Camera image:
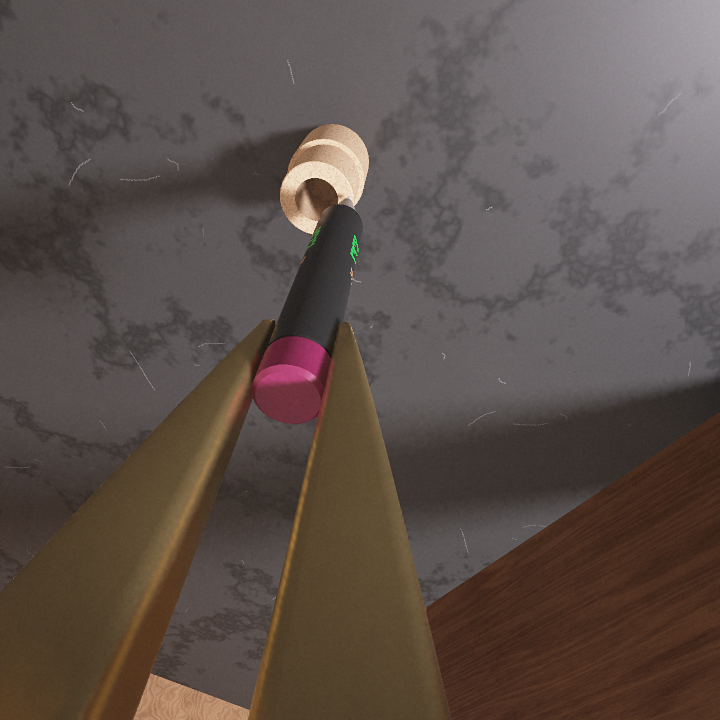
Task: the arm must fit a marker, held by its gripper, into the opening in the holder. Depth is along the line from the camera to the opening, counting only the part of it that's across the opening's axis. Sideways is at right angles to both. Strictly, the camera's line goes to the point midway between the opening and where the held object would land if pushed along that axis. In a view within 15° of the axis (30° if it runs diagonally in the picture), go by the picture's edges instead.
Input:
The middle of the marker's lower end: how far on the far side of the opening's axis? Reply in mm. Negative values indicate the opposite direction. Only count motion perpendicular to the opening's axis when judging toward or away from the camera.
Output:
-7

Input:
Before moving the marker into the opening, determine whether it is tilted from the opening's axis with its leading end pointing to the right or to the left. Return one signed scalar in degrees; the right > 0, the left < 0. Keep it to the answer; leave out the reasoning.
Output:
0

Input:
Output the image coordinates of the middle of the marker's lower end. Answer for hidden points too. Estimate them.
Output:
(349, 198)

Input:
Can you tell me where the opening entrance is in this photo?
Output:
(316, 200)

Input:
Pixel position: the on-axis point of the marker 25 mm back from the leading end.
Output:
(341, 222)

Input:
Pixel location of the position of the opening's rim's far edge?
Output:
(309, 219)

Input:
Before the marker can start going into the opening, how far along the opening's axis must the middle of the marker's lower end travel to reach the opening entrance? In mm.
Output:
4 mm

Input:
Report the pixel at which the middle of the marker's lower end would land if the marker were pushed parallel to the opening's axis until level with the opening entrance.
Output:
(350, 194)

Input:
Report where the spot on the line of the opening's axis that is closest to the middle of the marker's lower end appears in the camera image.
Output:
(315, 203)

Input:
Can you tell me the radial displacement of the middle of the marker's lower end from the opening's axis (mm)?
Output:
13 mm
